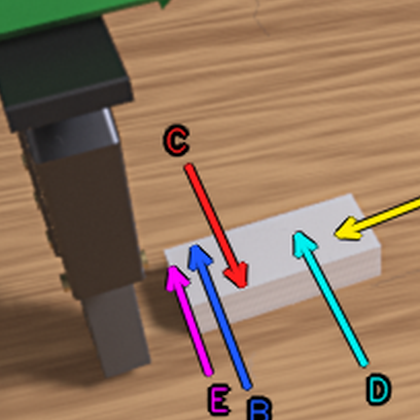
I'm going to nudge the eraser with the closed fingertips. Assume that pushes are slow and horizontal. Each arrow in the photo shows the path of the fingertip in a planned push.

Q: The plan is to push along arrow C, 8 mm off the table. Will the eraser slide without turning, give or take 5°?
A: No
